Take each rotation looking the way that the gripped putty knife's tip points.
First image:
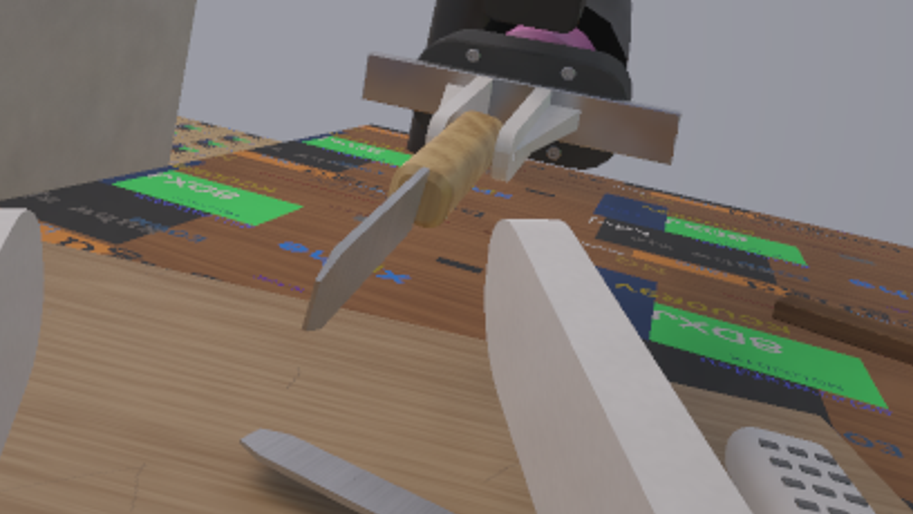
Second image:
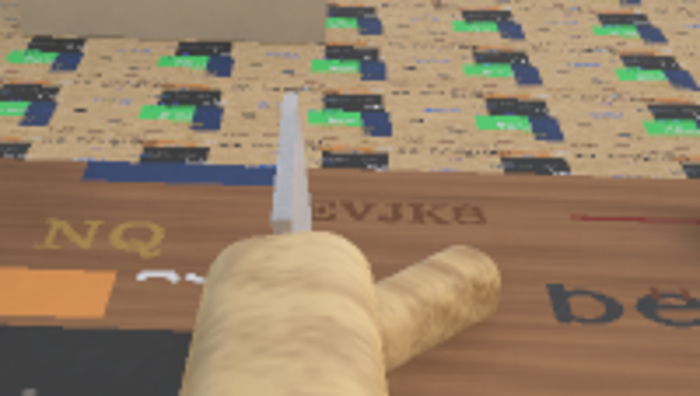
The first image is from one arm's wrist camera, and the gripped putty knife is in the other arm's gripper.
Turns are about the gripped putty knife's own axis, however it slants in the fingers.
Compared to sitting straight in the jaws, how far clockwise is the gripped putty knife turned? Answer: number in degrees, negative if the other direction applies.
-7.9
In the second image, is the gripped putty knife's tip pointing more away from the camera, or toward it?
away
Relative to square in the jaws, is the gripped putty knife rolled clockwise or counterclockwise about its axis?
counterclockwise
